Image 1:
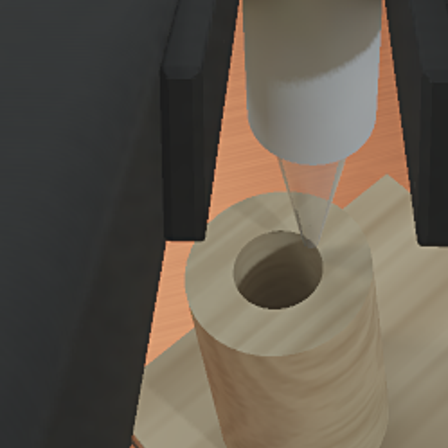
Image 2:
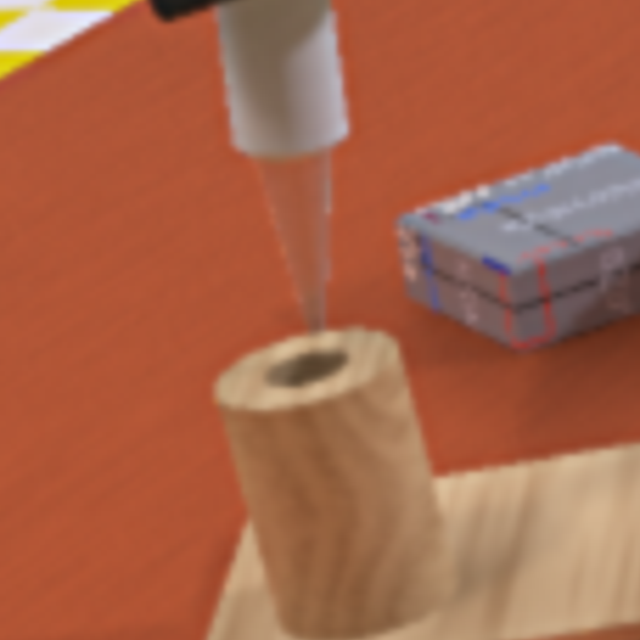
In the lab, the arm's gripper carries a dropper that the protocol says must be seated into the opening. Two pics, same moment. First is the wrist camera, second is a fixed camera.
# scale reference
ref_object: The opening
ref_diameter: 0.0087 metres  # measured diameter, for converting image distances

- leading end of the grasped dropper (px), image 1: (310, 240)
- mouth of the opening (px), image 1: (278, 268)
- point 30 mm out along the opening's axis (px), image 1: (236, 47)
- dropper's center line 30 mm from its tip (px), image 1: (311, 32)
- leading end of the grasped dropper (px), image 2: (316, 332)
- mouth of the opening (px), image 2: (306, 368)
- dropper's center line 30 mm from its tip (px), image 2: (277, 36)
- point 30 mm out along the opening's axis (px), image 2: (228, 78)
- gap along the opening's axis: 0.002 m
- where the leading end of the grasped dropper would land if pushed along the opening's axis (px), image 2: (322, 352)
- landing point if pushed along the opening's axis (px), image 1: (313, 254)
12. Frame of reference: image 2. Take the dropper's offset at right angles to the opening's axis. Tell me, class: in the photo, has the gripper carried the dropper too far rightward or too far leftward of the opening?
It has carried it too far rightward.
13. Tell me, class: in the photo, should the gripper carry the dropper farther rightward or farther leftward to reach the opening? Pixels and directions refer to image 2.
It should carry it farther leftward.
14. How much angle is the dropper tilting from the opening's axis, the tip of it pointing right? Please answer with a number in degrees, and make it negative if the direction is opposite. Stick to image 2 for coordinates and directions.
-7
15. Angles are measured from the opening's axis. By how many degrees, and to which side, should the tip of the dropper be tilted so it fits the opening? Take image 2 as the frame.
7° to the right
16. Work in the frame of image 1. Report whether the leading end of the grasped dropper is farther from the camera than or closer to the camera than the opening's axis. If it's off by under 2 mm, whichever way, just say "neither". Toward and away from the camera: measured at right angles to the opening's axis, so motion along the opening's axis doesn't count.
neither
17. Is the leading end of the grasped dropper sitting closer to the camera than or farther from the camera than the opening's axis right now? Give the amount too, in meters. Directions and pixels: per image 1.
farther, 0.001 m
